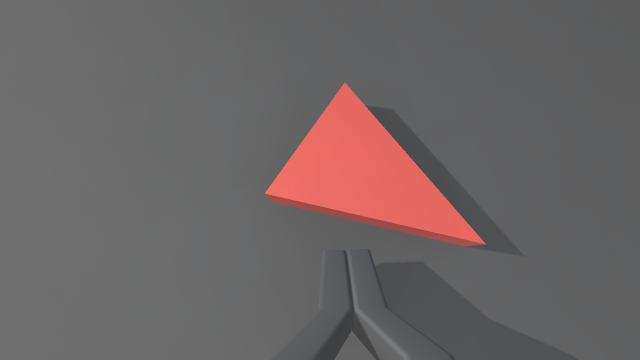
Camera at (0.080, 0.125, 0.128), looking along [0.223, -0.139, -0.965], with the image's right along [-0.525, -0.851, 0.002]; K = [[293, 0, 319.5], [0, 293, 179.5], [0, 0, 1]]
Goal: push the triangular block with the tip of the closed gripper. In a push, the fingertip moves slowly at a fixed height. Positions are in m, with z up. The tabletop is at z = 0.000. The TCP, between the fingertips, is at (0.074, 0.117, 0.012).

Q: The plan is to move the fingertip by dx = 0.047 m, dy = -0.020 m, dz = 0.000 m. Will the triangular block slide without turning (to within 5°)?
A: No.

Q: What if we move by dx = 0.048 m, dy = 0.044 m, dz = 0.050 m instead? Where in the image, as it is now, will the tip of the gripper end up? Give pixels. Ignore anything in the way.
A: (92, 187)
